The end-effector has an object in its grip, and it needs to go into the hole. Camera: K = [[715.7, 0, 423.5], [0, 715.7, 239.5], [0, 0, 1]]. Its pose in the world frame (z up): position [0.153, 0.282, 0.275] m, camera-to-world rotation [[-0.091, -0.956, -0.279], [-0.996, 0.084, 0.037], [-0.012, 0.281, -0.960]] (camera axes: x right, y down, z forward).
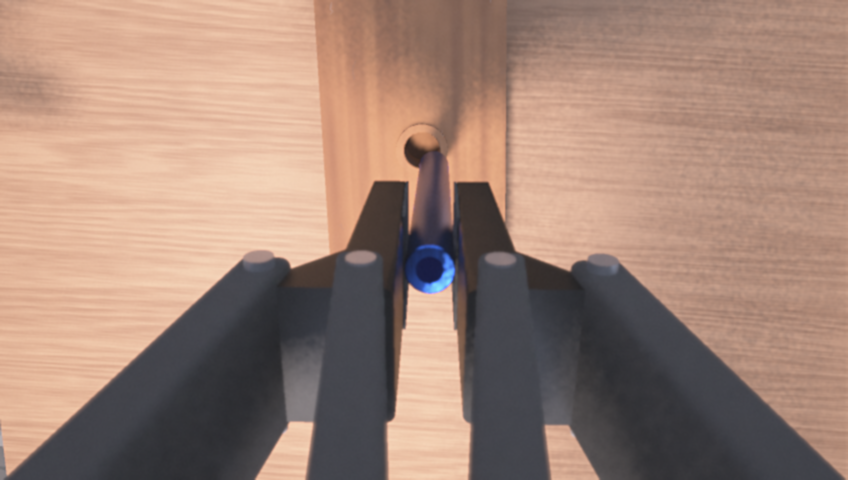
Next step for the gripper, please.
Shift the object 4.2 mm to the left and 2.5 mm toward the top of the picture. Then slide it straight in.
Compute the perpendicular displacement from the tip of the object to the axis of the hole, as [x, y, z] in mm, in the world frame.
[2.9, 3.9, 0.0]
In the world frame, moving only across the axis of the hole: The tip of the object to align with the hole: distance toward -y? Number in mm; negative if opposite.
-3.9
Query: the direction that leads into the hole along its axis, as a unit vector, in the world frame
[0.00, 0.00, -1.00]
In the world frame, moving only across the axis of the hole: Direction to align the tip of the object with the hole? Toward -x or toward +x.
+x
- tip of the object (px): x=434, y=165
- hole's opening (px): x=421, y=150
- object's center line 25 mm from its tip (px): x=433, y=181
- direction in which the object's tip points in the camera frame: [0.02, -0.28, 0.96]
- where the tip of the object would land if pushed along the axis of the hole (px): x=434, y=157
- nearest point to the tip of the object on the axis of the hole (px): x=421, y=157
